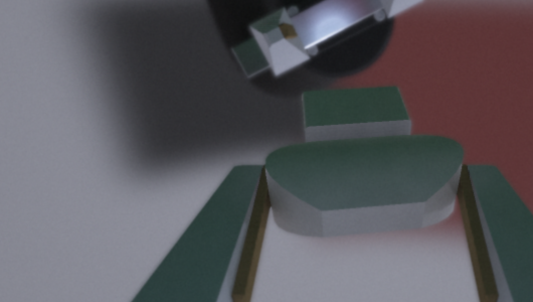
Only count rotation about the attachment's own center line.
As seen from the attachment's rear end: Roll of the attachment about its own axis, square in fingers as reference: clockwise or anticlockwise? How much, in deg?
Clockwise, 1 degree
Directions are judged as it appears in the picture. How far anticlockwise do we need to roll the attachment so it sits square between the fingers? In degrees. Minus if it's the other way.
1
